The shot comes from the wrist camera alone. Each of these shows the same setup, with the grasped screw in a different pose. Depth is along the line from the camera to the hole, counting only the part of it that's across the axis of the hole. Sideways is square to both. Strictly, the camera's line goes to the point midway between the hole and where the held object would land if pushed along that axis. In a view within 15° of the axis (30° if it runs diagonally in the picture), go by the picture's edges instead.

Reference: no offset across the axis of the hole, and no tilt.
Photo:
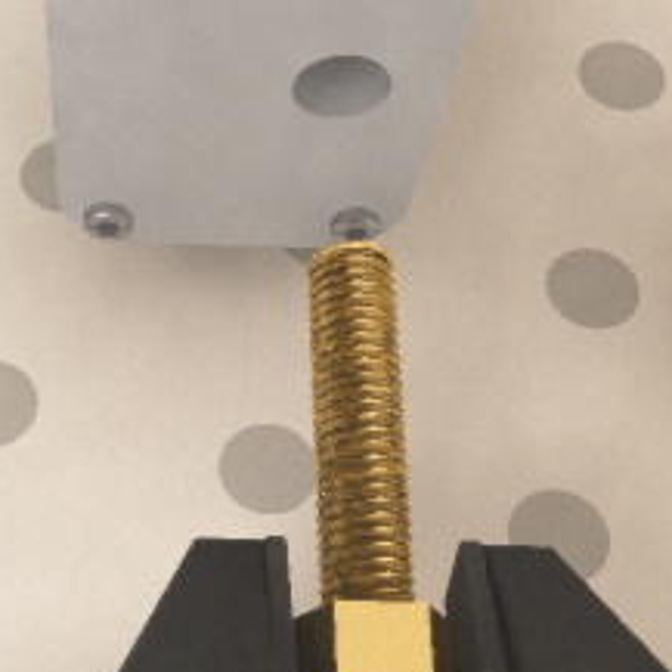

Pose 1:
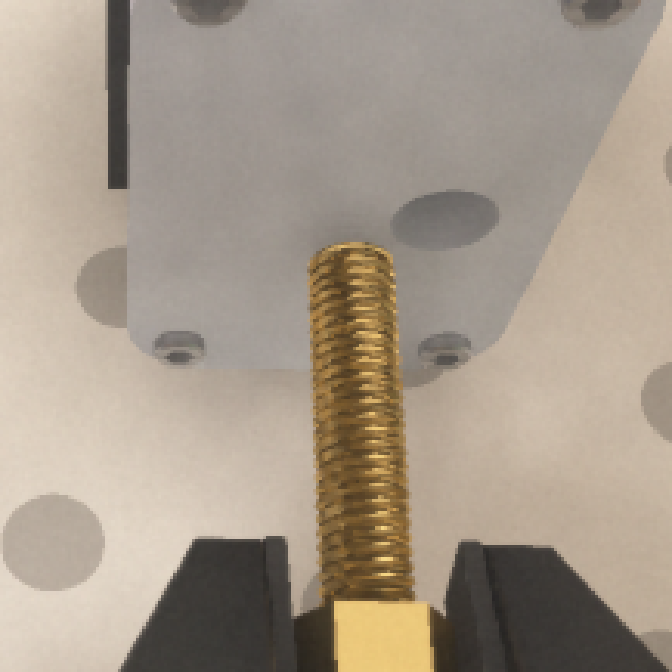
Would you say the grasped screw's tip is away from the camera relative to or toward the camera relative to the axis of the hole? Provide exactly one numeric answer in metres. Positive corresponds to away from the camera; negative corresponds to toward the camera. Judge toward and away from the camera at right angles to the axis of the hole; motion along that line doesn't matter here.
0.0018
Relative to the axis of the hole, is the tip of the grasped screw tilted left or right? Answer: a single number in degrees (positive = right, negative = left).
1
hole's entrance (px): [444, 221]
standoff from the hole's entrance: 0.0021 m

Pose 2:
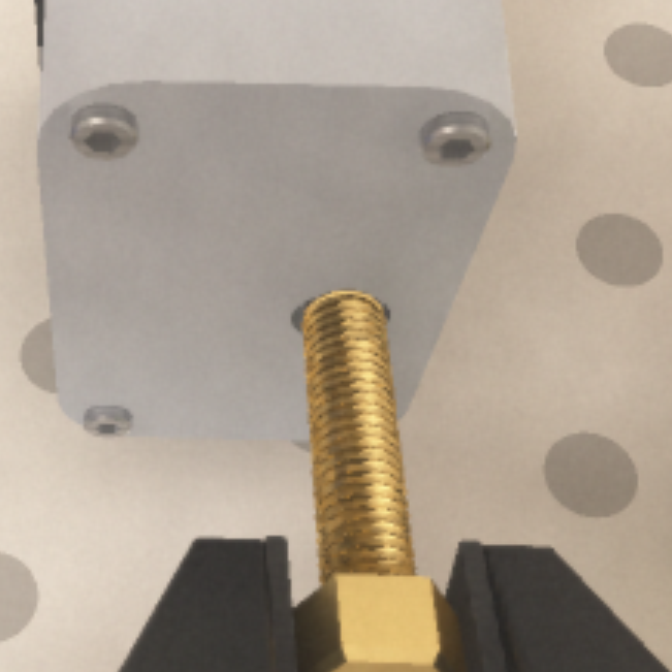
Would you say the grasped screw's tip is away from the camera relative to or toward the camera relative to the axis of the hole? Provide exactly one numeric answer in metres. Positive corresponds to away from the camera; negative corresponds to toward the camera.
-0.0021
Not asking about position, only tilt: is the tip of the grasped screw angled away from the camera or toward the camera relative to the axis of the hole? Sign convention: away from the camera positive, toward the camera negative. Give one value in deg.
15
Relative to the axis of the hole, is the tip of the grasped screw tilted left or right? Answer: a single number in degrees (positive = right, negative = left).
-2
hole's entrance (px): [340, 317]
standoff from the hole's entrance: 0.0011 m

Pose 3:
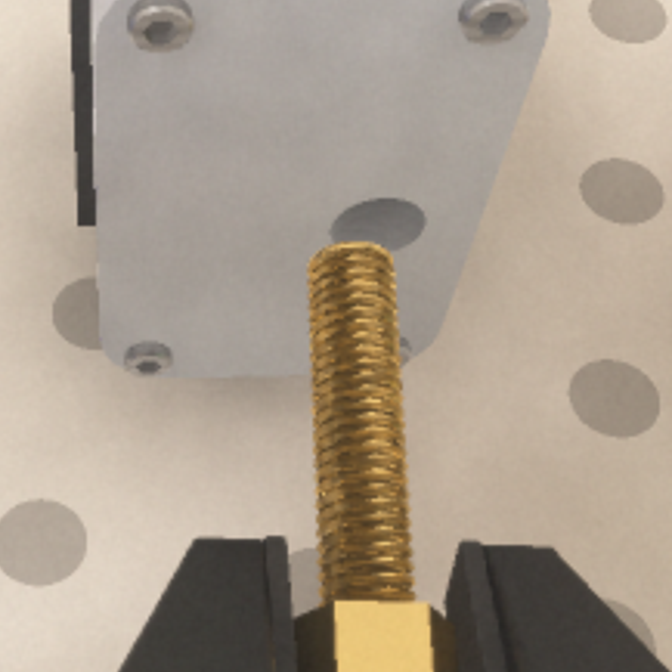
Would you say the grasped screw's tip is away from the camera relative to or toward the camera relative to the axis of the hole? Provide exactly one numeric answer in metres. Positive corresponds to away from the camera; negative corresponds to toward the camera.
-0.0110
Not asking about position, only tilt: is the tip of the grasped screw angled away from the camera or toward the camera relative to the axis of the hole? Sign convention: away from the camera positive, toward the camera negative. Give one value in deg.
-3
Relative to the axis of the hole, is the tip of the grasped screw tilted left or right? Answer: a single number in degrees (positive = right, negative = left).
4
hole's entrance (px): [377, 227]
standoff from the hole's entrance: 0.0112 m

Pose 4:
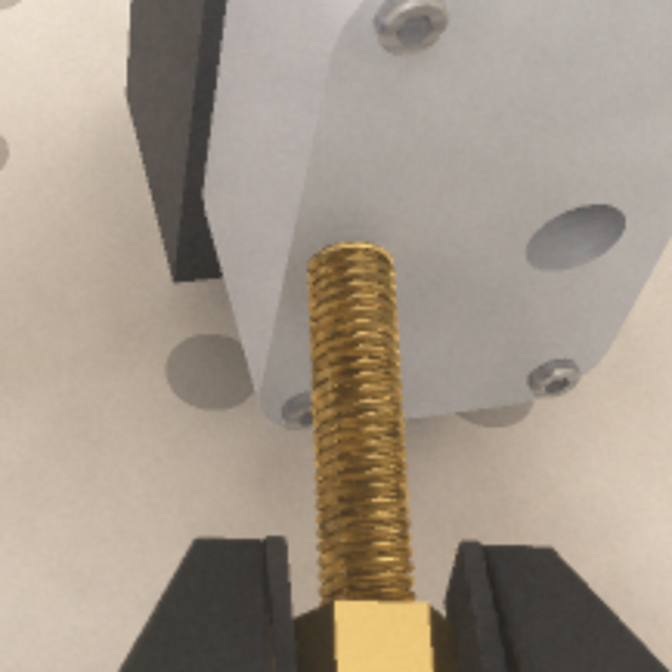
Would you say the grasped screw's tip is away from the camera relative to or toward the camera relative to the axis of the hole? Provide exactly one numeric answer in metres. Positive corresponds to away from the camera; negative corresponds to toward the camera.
-0.0116
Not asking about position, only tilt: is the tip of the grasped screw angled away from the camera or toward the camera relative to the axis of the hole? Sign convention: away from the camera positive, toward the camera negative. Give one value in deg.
-2
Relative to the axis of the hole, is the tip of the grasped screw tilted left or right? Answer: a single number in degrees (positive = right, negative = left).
14
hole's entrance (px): [575, 238]
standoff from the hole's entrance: 0.0010 m

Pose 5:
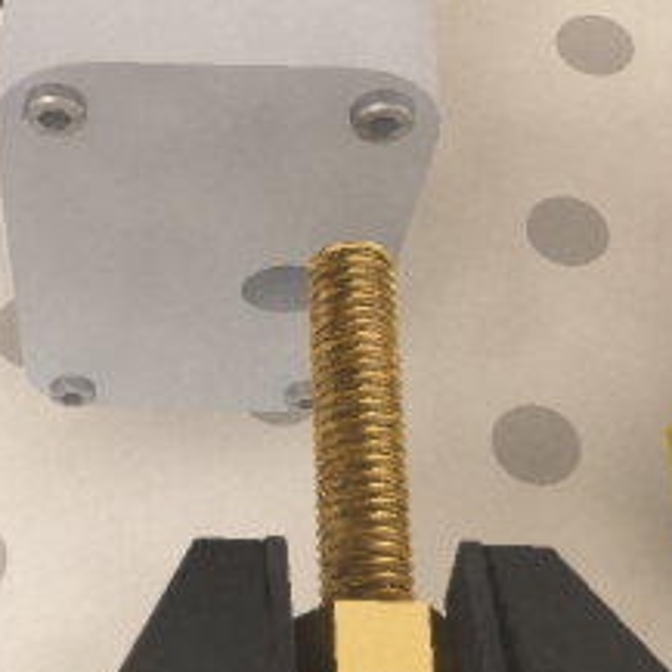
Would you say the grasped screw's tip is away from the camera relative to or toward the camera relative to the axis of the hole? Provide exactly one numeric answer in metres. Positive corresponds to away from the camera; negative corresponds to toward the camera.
-0.0151
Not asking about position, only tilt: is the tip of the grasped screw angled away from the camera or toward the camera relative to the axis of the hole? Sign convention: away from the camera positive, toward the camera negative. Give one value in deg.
0
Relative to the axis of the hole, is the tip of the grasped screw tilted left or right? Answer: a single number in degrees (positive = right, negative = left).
0
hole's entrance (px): [287, 289]
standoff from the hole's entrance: 0.0064 m

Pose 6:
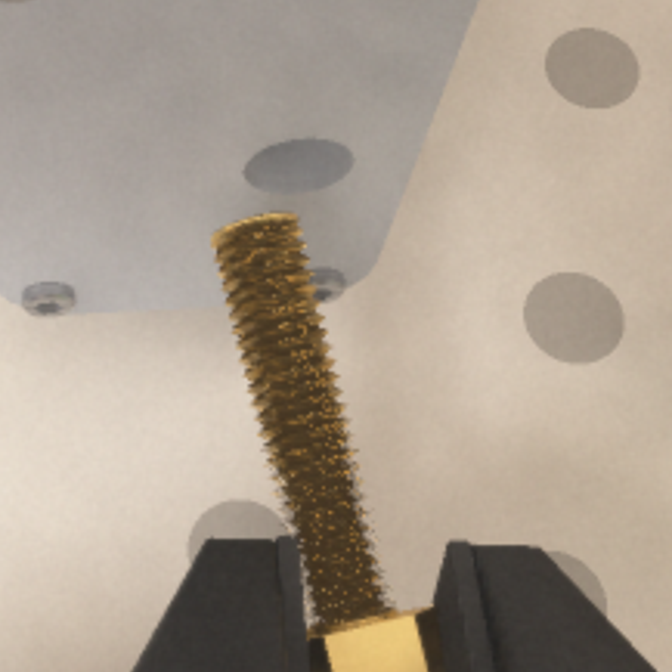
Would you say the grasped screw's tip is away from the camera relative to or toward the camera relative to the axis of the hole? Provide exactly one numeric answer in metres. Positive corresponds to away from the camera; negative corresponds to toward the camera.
-0.0016
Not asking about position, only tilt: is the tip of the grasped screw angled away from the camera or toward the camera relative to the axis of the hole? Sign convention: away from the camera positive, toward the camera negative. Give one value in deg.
-14
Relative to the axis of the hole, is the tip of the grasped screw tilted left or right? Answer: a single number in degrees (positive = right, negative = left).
-8
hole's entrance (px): [298, 167]
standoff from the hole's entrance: 0.0060 m
